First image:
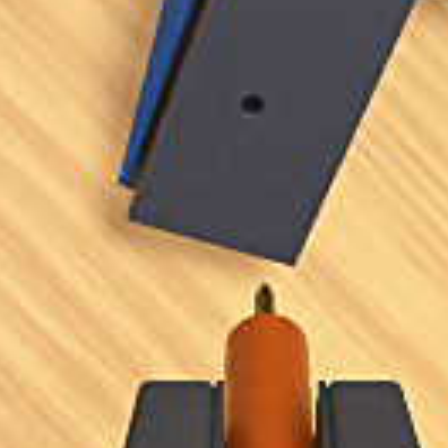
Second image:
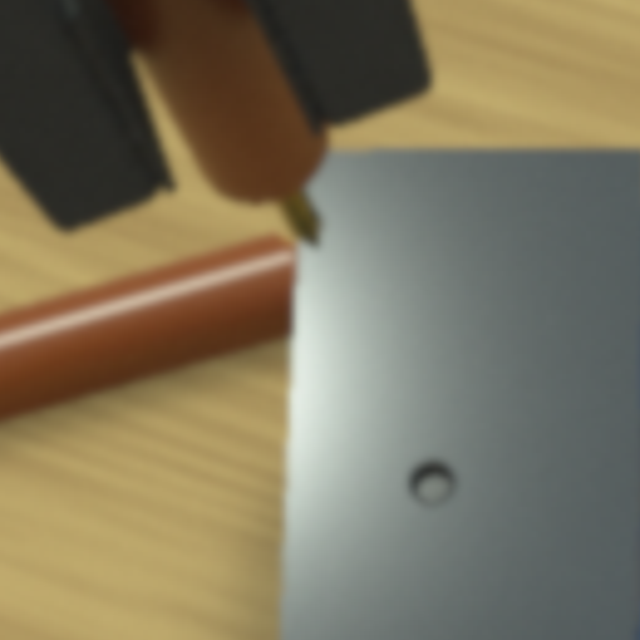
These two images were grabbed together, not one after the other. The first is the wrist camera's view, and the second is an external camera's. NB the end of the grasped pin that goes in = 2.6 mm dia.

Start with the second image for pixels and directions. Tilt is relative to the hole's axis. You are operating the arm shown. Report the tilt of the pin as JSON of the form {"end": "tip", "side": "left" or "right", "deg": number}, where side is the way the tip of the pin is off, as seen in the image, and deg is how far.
{"end": "tip", "side": "right", "deg": 5}

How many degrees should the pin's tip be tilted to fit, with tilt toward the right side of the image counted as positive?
-5°

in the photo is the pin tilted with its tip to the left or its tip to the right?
right

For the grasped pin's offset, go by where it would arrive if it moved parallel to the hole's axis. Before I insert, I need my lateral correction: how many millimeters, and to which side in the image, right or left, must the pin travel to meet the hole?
3 mm, right

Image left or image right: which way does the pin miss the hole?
Image left

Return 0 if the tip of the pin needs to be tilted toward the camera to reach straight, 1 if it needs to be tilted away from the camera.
1
